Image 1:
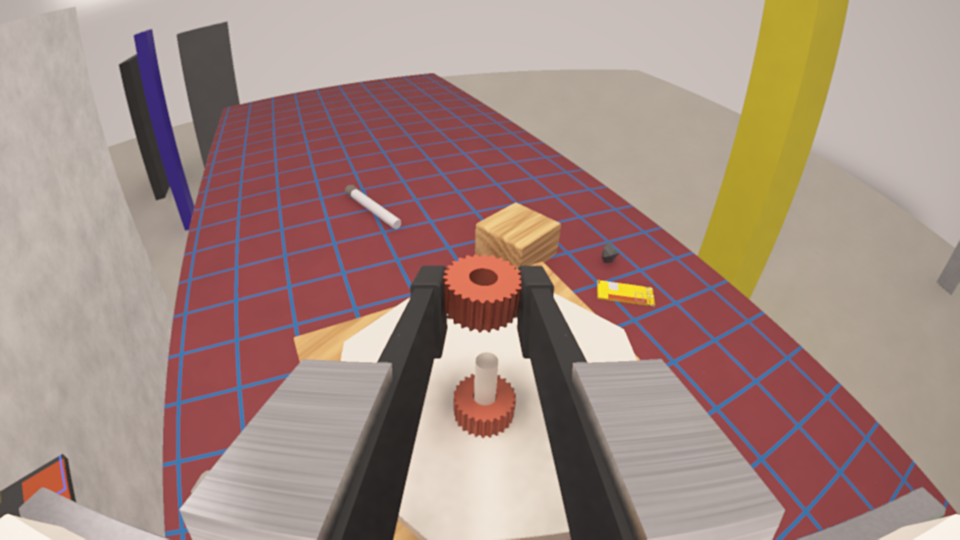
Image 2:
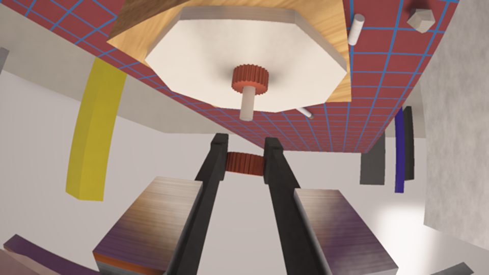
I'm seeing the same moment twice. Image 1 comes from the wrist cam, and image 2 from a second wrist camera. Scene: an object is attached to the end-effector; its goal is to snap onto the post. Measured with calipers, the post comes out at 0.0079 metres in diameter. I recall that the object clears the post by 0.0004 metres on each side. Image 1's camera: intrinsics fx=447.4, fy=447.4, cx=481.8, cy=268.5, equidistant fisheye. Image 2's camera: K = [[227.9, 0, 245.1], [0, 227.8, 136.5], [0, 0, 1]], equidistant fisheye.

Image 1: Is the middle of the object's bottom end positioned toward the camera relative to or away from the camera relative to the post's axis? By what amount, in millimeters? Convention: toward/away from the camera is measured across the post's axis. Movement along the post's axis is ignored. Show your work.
Image 1: leading end at (481, 306), post at (486, 360)
Image 2: leading end at (246, 154), post at (246, 119)
Let g be the gap along the axis, d the offset away from image 1's camera, and s the offset to the right in image 1
s ≈ -2.7 mm
In image 1 it looks 16.7 mm out along the axis: 0.65 g + 0.76 d + 0.01 s = 16.7
In image 2 it looks 21.8 mm out along the axis: 0.96 g + 0.27 d - 0.01 s = 21.8
Solving: g = 21.7 mm, d = 3.4 mm
Final answer: Away, 3.4 mm
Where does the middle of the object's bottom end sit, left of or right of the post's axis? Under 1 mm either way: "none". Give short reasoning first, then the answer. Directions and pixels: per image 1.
Leading end at (481, 306), post at (486, 360)
Gap along the axis ≈ 21.6 mm
Pushed straight on, it lands at (479, 352)
Its miss has a component of 8.0 px left
Scale that way ≈ 2.92 px/mm
Offset = 8.0 / 2.92 = 2.7 mm
Final answer: Left
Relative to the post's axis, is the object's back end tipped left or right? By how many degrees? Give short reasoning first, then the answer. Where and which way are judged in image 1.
Leading end at (481, 306)
10 mm back along its center line: (483, 281)
If it were straight, that would be at (482, 281)
The difference has a component of 1.1 px right
At about 3.36 px/mm, that's 1.1 / 3.36 = 0.3 mm
Its back end leans asin(0.3 / 10) = 2° that way, so its leading end points left
Final answer: Right, 2°
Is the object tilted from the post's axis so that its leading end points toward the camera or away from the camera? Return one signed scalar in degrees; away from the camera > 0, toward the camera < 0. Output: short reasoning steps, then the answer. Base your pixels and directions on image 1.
If it were straight, the object would be seen about 47° from end-on
It's seen about 49° from end-on
Its back end leans 49 - 47 = 2° away from the camera, so its leading end points toward the camera
Final answer: -2
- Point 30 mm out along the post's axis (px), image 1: (490, 294)
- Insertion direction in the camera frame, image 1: [-0.03, 0.79, 0.61]
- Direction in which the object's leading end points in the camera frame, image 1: [-0.06, 0.80, 0.59]
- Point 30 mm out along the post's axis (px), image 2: (240, 167)
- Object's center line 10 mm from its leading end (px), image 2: (243, 171)
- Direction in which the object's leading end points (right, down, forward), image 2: [0.14, -0.98, 0.17]
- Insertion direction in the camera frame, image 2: [0.11, -0.97, 0.20]
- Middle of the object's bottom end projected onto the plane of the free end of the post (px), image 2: (249, 121)
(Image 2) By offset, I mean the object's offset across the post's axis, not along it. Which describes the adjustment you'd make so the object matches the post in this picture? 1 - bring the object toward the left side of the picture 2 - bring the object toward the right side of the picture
1
